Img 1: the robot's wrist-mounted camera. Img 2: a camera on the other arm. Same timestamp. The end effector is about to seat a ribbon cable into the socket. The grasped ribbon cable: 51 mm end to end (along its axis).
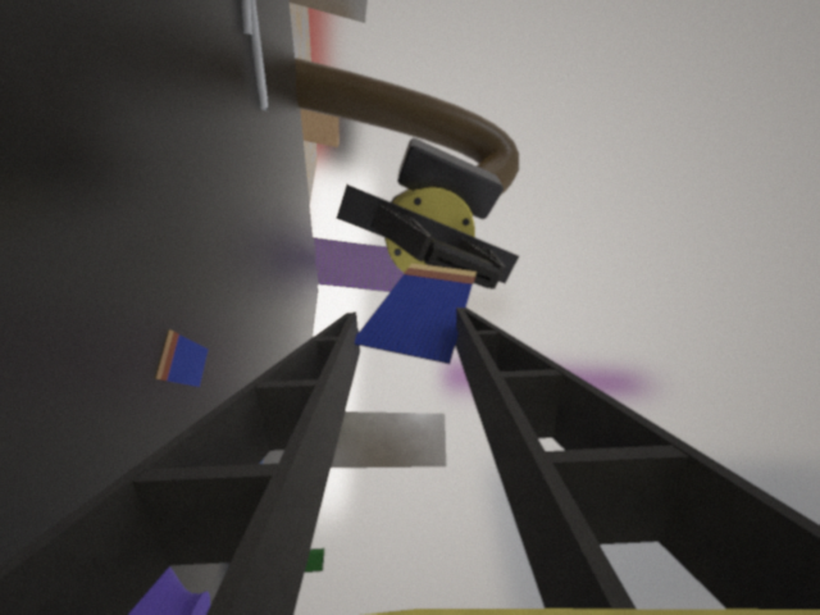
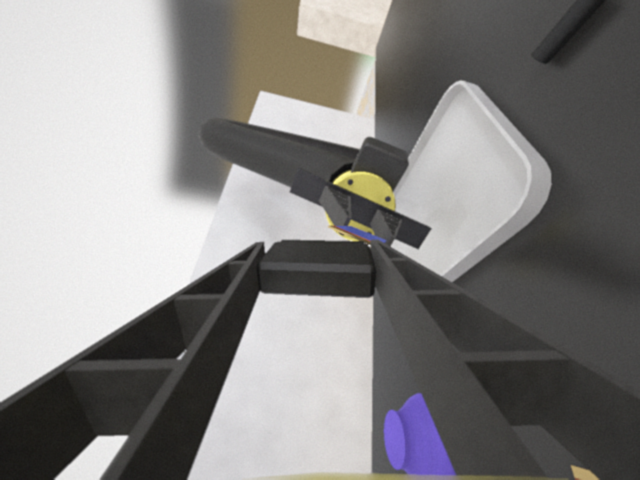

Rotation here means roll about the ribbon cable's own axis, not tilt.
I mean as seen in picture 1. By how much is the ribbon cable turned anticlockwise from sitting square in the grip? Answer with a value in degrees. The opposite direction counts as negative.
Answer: -3.0
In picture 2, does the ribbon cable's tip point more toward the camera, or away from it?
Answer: toward
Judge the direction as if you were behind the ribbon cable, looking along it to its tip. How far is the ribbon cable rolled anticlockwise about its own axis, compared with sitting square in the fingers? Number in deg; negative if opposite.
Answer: -3.0
